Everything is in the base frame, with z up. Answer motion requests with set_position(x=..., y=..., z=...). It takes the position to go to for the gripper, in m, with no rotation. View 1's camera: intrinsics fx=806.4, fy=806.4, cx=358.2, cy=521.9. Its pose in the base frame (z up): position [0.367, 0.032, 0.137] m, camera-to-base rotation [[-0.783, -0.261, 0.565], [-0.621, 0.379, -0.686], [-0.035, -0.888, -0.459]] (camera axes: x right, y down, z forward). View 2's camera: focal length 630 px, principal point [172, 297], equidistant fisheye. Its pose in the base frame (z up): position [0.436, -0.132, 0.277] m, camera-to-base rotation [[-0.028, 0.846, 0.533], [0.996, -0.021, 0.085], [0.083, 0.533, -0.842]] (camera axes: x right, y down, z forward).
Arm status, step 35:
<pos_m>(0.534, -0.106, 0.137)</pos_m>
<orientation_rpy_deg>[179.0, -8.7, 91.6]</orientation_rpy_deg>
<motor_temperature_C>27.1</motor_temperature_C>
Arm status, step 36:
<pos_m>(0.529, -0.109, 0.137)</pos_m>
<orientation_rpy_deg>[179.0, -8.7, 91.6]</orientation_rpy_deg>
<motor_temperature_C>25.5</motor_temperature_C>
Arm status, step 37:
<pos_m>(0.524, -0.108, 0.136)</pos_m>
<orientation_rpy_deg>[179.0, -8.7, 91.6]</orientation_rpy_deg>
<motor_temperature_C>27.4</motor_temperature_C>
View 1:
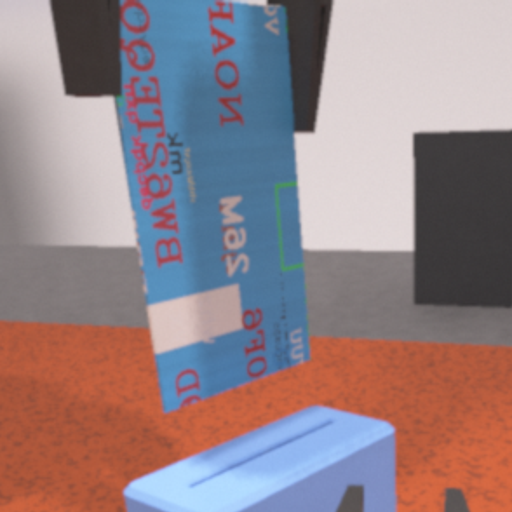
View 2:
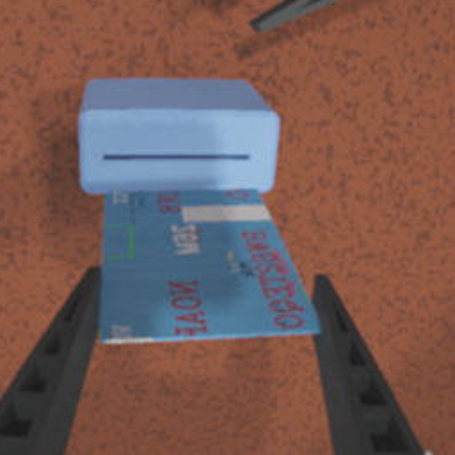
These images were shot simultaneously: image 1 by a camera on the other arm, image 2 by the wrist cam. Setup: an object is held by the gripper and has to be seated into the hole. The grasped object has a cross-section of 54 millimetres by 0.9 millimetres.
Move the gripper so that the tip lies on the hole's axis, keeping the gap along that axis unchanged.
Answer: set_position(x=0.518, y=-0.108, z=0.136)
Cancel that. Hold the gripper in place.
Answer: set_position(x=0.524, y=-0.108, z=0.136)
